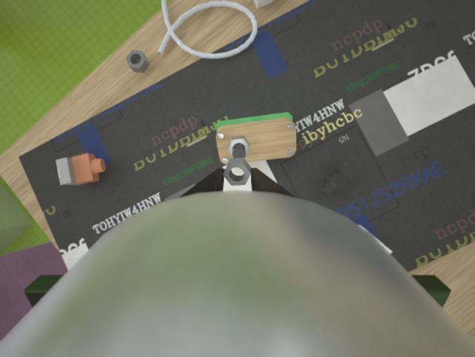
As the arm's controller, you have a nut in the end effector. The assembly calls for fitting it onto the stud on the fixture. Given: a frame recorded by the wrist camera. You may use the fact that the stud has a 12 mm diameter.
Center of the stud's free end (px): (239,154)
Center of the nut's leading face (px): (238,169)
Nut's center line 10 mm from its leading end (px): (236,174)
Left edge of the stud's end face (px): (232,154)
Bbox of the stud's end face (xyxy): [232, 148, 245, 160]
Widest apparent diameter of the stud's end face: 13 px
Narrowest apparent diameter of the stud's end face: 12 px
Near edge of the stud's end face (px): (238,148)
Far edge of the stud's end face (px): (239,160)
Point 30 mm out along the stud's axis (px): (239,169)
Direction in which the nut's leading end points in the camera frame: [0.14, -0.47, 0.87]
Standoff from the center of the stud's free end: 17.3 mm
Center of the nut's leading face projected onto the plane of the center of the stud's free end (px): (238,160)
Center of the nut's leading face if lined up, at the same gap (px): (239,162)
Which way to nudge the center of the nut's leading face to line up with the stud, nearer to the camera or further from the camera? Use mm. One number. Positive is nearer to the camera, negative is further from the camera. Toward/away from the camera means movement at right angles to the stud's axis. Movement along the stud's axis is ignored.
5.5
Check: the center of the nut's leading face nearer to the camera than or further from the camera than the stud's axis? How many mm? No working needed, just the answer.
5.5 mm further
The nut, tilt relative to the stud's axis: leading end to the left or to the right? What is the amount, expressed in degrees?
8° right
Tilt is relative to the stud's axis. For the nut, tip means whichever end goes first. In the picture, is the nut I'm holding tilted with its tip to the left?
No
